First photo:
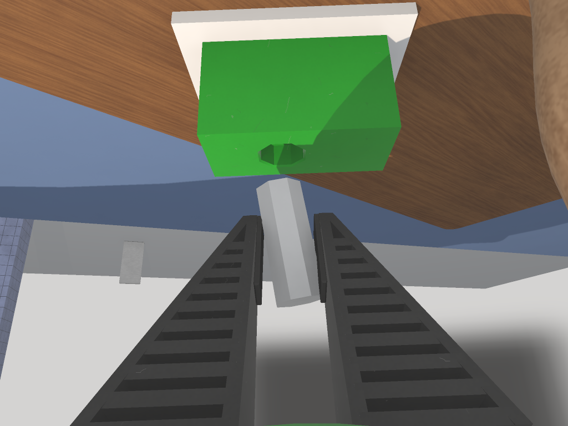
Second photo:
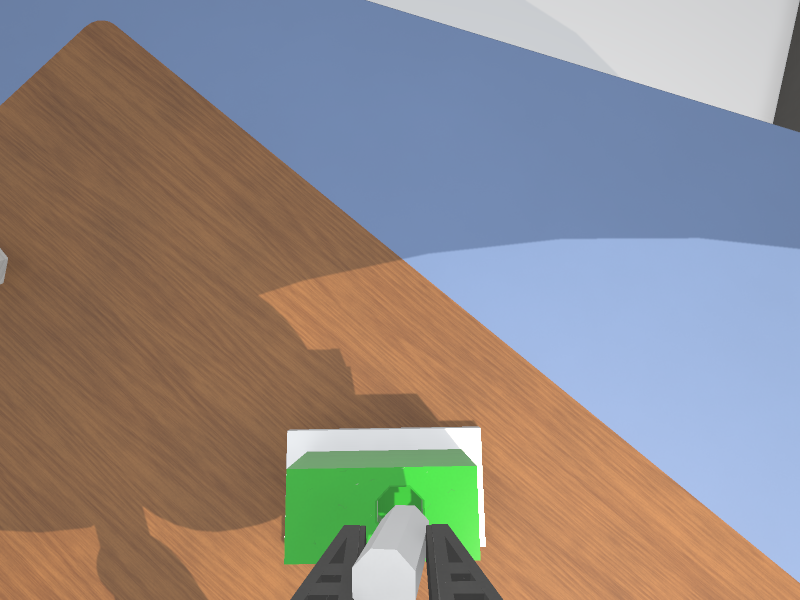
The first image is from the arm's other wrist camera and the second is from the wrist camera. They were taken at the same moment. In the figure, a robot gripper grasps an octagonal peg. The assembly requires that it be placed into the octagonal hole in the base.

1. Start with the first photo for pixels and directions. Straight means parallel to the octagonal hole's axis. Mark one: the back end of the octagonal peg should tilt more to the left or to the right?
left
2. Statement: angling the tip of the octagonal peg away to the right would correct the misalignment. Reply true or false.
true
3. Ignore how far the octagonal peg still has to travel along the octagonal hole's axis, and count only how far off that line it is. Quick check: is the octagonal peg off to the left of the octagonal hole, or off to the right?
It's off to the left.
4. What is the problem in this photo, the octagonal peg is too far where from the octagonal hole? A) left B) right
A
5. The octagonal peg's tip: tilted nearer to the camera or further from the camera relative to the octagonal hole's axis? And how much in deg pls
0°
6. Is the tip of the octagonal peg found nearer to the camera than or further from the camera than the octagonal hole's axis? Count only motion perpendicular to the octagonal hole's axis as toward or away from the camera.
nearer
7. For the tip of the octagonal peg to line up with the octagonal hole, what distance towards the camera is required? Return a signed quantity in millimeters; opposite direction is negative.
-2
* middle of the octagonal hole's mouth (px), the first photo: (282, 156)
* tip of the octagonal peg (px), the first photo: (278, 188)
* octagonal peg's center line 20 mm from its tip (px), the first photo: (289, 243)
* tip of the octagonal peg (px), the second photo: (405, 530)
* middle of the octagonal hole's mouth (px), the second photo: (400, 511)
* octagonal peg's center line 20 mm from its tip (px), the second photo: (395, 554)
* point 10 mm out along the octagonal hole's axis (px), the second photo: (400, 520)
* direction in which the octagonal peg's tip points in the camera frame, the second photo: [0.14, 0.17, 0.98]
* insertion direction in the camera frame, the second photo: [-0.01, 0.16, 0.99]
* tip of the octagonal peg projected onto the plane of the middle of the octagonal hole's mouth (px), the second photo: (404, 517)
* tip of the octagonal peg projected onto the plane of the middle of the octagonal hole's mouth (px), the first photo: (277, 153)
